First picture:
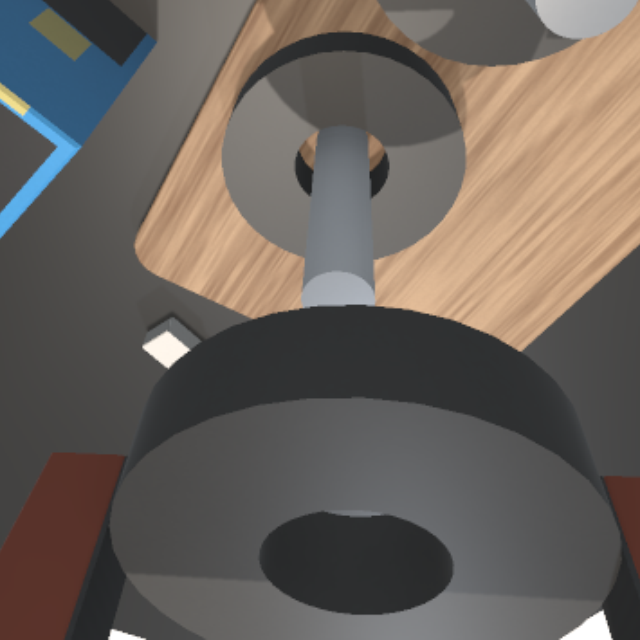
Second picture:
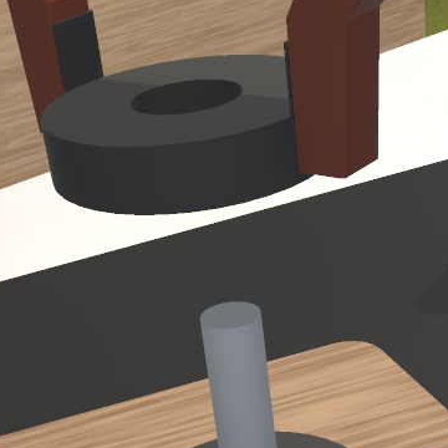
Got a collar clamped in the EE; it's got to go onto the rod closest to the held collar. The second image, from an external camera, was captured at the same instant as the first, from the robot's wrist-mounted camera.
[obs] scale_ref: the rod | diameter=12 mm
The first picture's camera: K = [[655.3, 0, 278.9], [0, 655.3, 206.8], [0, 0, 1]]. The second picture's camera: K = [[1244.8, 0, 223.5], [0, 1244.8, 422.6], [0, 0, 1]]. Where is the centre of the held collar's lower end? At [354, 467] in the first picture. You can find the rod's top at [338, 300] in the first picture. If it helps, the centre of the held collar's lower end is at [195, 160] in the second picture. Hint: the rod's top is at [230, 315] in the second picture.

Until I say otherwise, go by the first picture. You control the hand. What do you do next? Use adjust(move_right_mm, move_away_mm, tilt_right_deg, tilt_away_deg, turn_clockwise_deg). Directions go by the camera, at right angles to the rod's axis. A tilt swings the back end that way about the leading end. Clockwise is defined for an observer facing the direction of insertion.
adjust(-2.5, 1.3, 0, 0, 0)
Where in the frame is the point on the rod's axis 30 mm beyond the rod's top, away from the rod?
[333, 462]
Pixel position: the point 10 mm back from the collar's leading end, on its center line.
[354, 548]
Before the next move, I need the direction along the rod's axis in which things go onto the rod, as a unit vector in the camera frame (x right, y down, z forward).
[0.09, -0.55, 0.83]
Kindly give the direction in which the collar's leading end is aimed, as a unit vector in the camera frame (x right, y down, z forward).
[0.09, -0.55, 0.83]
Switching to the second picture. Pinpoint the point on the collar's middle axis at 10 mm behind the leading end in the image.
[187, 106]
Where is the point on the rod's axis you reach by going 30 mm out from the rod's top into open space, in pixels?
[210, 167]
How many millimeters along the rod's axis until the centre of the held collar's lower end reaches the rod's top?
31.5 mm
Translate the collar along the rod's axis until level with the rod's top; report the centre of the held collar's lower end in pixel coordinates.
[216, 315]
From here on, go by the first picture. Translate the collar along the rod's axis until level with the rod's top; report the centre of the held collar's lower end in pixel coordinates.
[353, 294]
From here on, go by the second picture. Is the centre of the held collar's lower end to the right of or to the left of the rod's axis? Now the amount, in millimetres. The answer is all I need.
left, 2.7 mm
